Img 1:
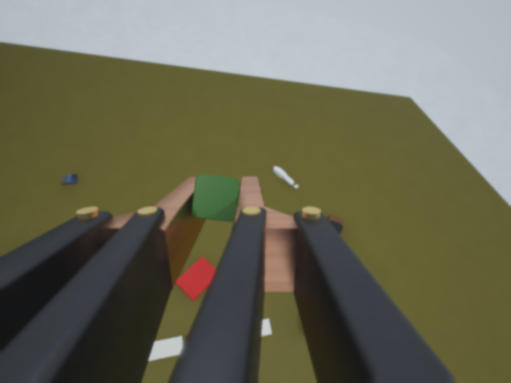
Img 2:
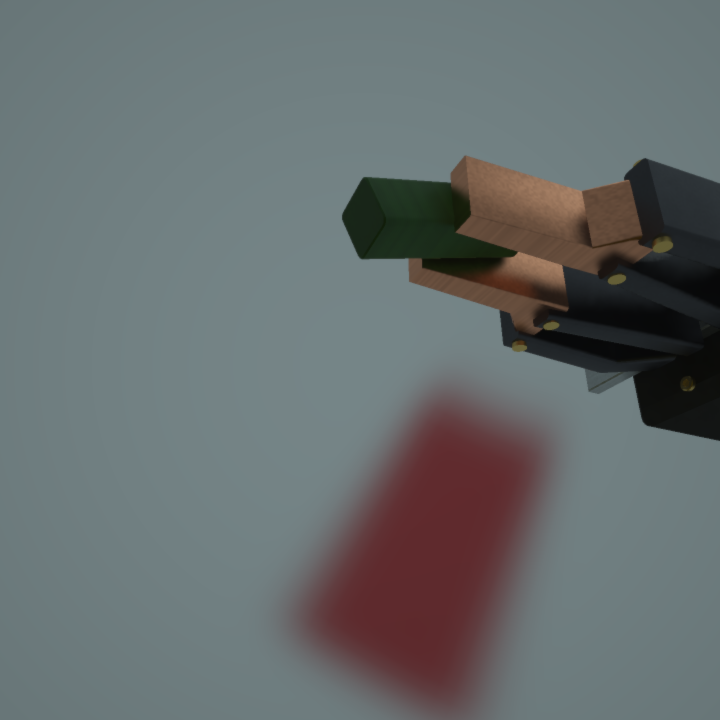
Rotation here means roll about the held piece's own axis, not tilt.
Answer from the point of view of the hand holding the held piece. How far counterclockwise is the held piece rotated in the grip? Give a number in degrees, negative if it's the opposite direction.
-6.7
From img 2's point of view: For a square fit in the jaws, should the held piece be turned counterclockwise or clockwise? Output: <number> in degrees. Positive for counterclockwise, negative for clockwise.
-6.7
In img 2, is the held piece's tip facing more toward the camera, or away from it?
Toward
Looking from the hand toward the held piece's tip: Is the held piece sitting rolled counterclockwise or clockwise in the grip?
Clockwise
